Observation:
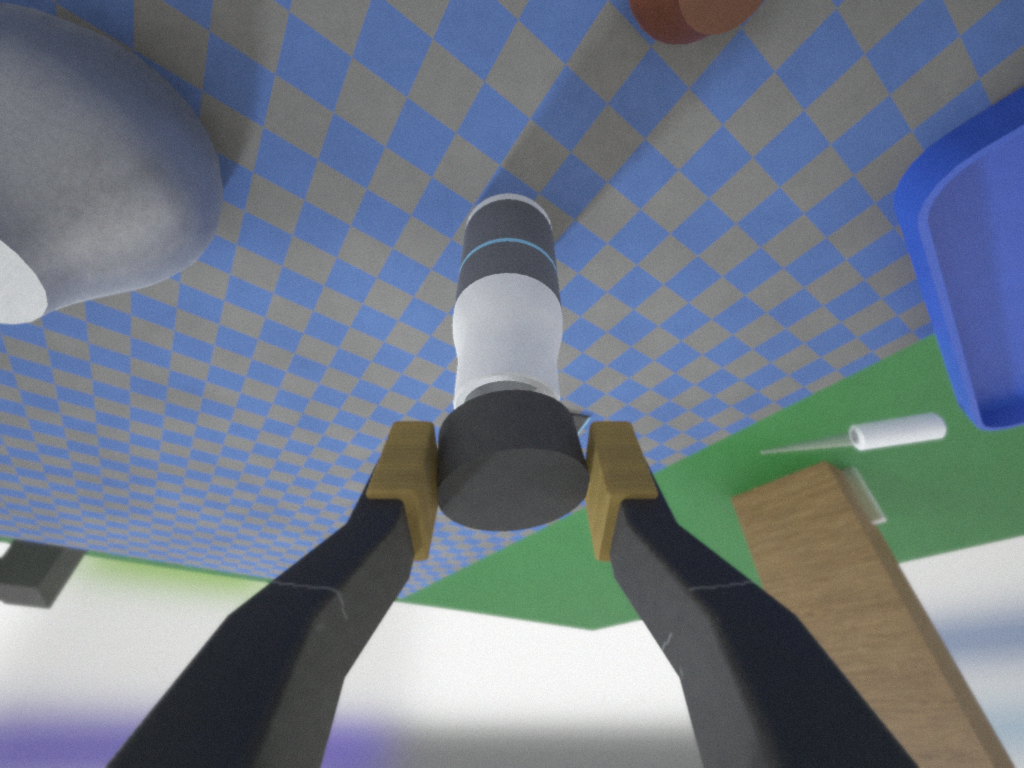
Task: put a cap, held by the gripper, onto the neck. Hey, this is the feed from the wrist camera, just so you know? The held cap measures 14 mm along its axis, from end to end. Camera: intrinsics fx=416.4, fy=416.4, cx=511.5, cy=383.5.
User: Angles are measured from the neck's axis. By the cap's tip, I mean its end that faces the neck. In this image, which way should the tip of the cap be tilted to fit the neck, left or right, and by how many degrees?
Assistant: Right, 6 degrees

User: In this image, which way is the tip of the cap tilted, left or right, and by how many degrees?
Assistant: Left, 6 degrees

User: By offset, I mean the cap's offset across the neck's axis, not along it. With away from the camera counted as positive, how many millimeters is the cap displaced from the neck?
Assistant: -2.5 mm

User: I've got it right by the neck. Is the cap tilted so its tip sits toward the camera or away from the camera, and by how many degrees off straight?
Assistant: Tip away from the camera, 5°

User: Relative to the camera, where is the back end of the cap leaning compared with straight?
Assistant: Toward the camera

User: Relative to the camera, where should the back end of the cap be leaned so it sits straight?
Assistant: Away from the camera
